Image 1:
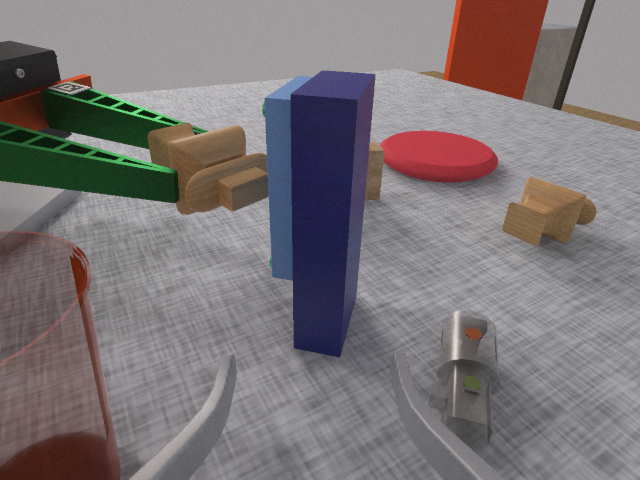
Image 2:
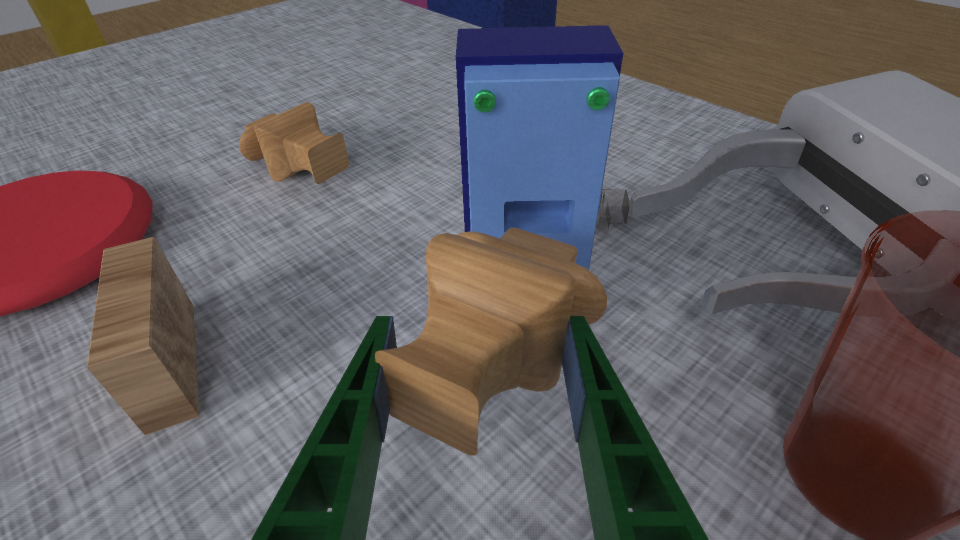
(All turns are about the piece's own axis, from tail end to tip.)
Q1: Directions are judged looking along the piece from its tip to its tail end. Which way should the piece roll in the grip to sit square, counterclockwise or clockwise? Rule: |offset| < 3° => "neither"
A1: neither

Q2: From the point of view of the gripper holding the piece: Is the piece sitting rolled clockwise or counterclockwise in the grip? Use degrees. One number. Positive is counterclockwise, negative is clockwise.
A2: -1.1
